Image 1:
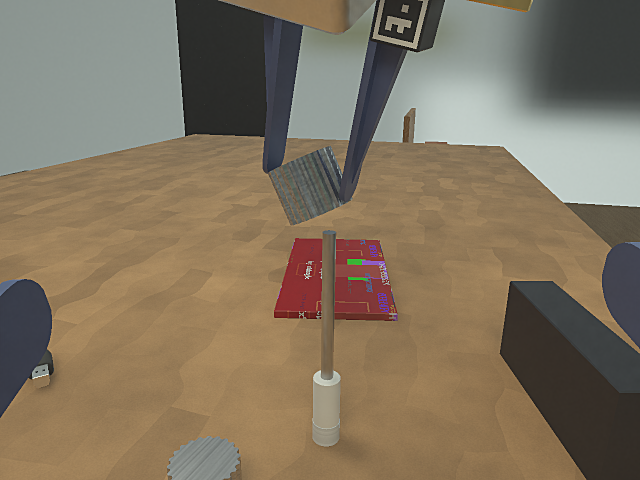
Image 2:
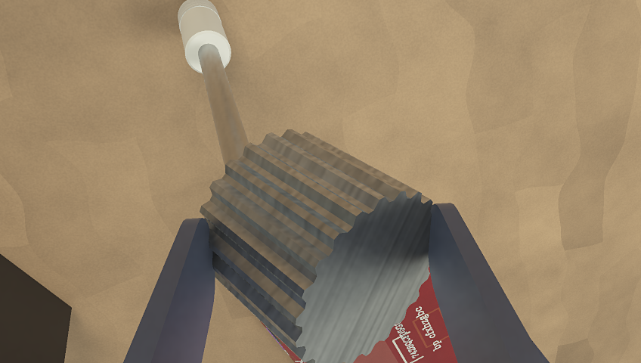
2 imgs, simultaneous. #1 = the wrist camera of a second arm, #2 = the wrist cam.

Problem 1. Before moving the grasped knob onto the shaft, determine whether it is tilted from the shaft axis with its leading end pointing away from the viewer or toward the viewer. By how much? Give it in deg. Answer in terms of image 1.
Toward, 11°

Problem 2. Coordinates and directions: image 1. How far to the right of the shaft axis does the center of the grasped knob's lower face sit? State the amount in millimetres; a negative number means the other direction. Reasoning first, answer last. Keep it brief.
Leading end at [321, 212], shaft at [329, 232]
Gap along the axis ≈ 9.1 mm
Pushed straight on, it lands at [321, 232]
Its miss has a component of 7.9 px to the left
Scale that way ≈ 2.34 px/mm
Offset = 7.9 / 2.34 = 3.4 mm
Answer: -3.4

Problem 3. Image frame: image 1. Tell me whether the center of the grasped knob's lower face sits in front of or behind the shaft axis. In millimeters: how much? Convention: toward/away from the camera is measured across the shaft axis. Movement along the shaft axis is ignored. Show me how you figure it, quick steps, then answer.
Image 1: leading end at [321, 212], shaft at [329, 232]
Image 2: leading end at [271, 210], shaft at [247, 192]
Let g be the gap along the axis, d the offset away from image 1's camera, and s the offset to the right in image 1
s ≈ -3.4 mm
In image 1 it looks 8.5 mm out along the axis: 0.95 g + 0.3 d = 8.5
In image 2 it looks 3.9 mm out along the axis: 0.58 g + 0.78 d + 0.23 s = 3.9
Solving: g = 9.2 mm, d = -0.9 mm
Answer: In front, 0.9 mm
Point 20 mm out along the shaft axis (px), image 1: [330, 186]
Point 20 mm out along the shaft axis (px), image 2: [268, 265]
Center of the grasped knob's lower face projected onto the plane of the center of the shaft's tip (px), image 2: [262, 180]

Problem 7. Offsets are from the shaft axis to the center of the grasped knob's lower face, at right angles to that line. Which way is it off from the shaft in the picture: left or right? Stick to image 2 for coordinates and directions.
Right
